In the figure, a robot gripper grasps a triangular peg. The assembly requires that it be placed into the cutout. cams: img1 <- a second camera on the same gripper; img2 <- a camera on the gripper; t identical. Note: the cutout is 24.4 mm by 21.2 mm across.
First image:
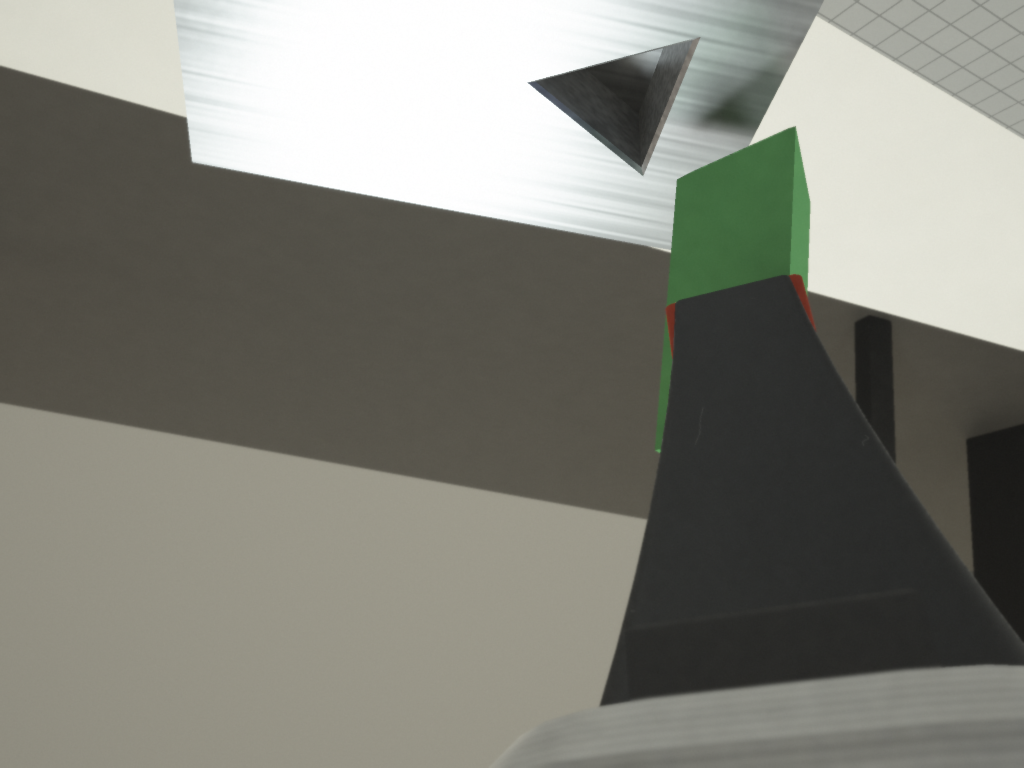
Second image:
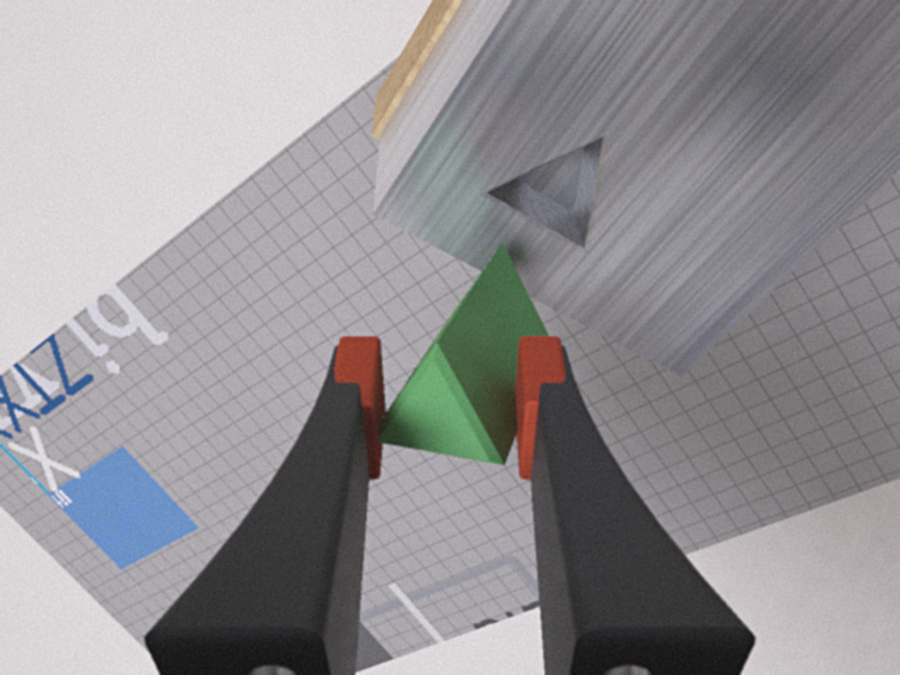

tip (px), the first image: x=760, y=164
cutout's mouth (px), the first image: x=622, y=102
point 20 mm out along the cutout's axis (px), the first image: x=626, y=187
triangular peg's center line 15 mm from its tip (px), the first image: x=755, y=253
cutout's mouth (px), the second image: x=558, y=196
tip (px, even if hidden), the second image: x=499, y=301
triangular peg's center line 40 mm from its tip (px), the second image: x=445, y=399
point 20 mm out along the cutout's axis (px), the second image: x=573, y=250
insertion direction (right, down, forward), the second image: [-0.03, -0.62, 0.79]
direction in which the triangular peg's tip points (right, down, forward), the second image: [0.27, -0.43, 0.86]
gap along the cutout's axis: 9.1 mm
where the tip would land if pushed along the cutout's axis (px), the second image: x=496, y=275
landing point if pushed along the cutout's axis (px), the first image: x=753, y=127
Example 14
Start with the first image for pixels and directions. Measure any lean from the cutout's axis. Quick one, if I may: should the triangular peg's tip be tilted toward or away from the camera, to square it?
Away
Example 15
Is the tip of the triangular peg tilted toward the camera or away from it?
toward
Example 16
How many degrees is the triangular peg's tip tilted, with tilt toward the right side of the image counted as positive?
9°
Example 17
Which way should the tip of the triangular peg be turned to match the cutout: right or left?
Left
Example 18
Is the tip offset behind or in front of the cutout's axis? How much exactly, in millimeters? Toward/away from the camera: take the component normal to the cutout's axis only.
behind, 9.1 mm
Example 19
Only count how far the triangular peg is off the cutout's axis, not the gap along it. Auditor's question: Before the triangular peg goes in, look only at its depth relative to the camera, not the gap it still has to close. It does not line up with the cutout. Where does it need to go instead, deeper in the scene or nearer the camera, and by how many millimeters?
Nearer the camera, 9.1 mm
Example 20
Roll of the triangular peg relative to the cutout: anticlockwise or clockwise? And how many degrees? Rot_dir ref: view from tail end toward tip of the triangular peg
anticlockwise, 32°
